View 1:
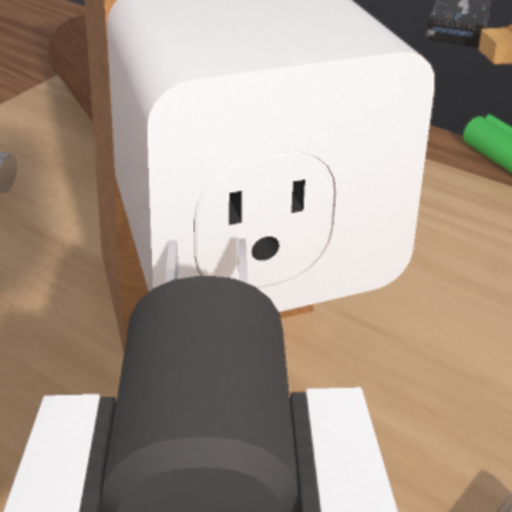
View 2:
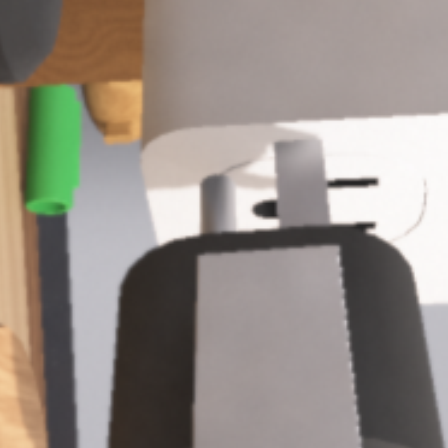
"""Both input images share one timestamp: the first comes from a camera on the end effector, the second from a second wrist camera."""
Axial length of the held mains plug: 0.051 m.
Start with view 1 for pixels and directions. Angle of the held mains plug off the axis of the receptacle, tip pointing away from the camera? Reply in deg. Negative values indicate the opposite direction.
6.6

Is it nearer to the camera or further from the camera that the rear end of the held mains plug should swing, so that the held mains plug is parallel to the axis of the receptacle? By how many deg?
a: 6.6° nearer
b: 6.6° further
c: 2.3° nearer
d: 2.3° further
b

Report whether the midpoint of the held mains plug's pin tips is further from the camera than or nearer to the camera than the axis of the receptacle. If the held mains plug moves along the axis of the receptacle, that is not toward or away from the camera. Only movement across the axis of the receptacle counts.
further
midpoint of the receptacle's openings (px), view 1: (266, 224)
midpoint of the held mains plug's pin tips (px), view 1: (208, 273)
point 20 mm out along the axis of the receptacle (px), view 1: (306, 296)
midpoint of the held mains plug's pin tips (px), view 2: (262, 181)
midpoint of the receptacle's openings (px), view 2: (314, 207)
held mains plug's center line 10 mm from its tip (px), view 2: (264, 236)
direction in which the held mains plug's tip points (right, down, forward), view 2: [-0.01, -0.59, 0.81]
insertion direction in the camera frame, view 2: [-0.02, -0.79, 0.61]
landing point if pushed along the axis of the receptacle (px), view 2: (261, 165)
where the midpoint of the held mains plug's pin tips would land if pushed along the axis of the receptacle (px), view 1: (205, 265)
